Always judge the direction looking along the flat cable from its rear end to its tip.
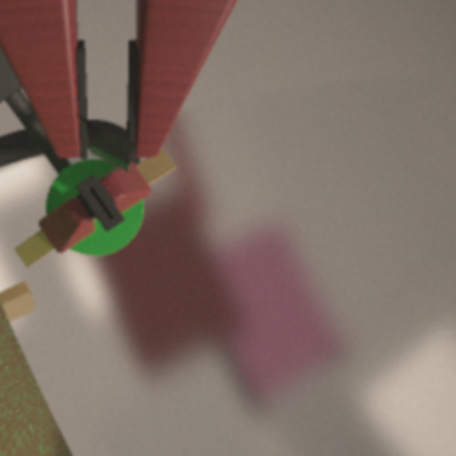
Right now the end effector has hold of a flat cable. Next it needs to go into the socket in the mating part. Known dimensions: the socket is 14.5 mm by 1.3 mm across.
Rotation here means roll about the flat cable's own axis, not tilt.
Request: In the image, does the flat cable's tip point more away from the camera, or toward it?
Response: away
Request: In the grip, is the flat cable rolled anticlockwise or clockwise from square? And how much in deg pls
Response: clockwise, 29°
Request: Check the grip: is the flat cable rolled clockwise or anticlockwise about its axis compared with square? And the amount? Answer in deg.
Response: clockwise, 29°
